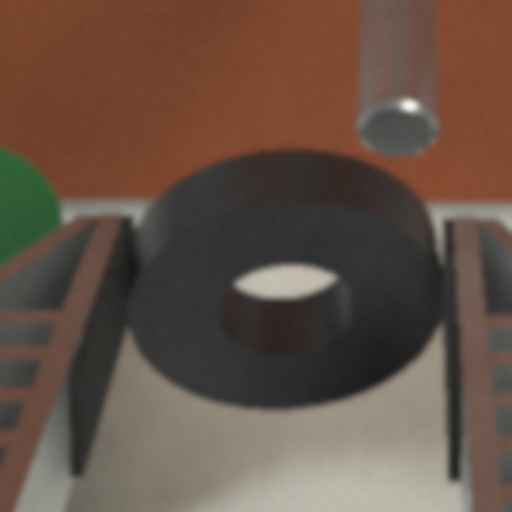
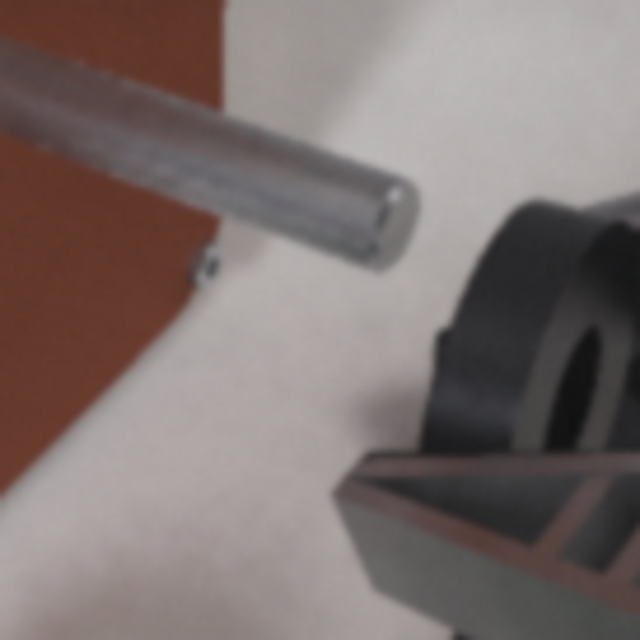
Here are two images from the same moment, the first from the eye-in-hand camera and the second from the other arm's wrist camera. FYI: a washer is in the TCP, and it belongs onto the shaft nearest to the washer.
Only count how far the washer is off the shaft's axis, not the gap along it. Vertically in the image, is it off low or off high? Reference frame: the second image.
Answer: Low

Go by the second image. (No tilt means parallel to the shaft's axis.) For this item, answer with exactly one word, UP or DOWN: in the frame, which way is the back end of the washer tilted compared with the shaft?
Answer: UP

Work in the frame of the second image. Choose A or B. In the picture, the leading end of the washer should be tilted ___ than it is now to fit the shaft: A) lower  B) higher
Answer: B

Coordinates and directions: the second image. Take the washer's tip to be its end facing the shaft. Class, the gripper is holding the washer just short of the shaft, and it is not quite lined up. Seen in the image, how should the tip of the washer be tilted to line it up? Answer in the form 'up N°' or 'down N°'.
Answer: up 5°

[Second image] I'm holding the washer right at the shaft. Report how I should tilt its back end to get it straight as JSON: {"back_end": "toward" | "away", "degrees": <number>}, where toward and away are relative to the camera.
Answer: {"back_end": "toward", "degrees": 3}

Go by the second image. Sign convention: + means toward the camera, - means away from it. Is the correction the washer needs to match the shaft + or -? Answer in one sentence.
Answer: The correction is -.
